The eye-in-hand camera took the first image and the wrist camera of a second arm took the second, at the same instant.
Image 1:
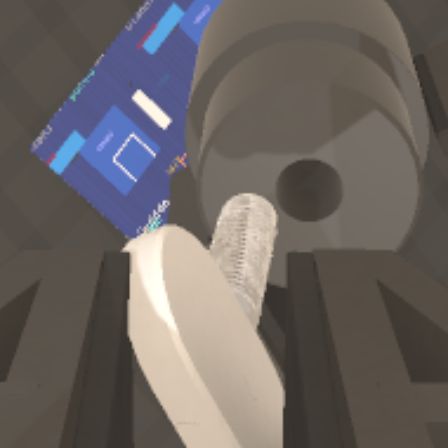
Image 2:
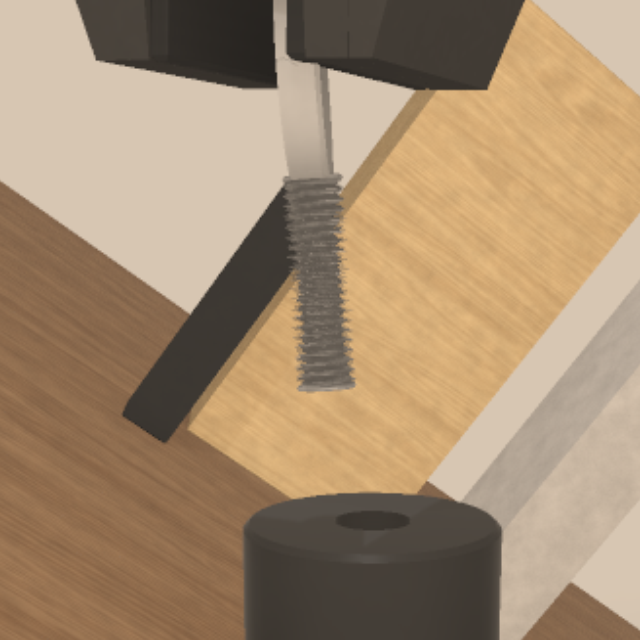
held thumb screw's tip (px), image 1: x=249, y=219
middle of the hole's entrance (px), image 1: x=309, y=190
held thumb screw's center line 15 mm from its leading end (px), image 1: x=221, y=330
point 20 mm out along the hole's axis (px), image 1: x=316, y=330
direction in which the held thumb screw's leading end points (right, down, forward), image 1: [0.12, -0.28, 0.95]
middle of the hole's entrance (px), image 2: x=372, y=520
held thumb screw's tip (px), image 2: x=326, y=388
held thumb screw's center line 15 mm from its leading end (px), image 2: x=310, y=151
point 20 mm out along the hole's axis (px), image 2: x=374, y=197
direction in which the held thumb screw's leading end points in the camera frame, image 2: [0.06, 0.99, 0.15]
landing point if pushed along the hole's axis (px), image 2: x=326, y=508
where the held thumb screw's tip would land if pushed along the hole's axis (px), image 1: x=251, y=172

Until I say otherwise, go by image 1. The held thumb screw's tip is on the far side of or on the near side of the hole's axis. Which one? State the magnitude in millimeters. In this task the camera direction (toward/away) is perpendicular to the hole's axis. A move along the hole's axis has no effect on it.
1 mm to the near side

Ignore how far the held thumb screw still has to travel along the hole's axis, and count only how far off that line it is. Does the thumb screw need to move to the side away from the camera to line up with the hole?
Yes

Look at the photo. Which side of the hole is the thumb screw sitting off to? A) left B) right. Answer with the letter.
A

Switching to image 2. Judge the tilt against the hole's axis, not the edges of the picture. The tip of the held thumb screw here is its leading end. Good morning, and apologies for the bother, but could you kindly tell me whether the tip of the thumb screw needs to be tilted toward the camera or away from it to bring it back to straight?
Away

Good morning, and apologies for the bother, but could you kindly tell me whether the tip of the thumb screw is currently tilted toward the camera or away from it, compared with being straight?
Toward
